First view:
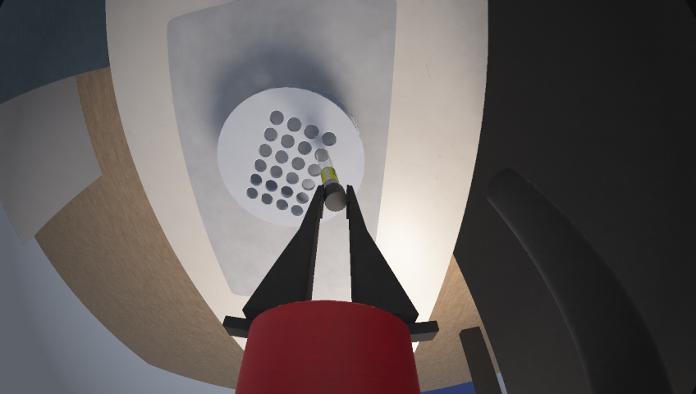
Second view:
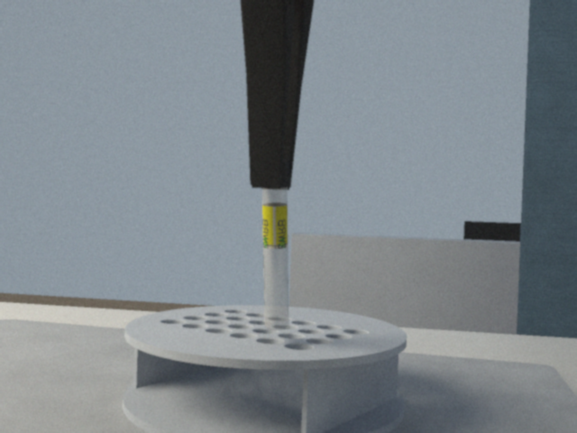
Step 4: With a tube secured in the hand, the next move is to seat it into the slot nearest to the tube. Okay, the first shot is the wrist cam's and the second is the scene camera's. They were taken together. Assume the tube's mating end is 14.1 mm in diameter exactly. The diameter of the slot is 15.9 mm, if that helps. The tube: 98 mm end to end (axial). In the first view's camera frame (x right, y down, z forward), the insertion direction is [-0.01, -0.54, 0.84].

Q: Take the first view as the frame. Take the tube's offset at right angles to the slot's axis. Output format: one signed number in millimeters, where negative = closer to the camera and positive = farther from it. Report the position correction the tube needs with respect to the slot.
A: 4.4

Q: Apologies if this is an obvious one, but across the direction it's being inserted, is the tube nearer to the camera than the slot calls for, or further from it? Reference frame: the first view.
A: nearer

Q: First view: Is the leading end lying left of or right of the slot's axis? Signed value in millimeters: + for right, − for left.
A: 1.1
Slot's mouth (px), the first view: (321, 154)
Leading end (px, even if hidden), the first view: (322, 154)
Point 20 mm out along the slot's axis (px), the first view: (320, 161)
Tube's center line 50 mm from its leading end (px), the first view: (328, 174)
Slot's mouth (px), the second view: (270, 340)
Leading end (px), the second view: (276, 326)
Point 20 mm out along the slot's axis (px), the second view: (271, 307)
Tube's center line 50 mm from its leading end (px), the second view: (275, 243)
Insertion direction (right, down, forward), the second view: [-0.03, 1.00, 0.01]
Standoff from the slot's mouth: 9.1 mm
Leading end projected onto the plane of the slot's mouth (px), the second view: (276, 342)
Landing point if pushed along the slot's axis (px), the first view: (323, 151)
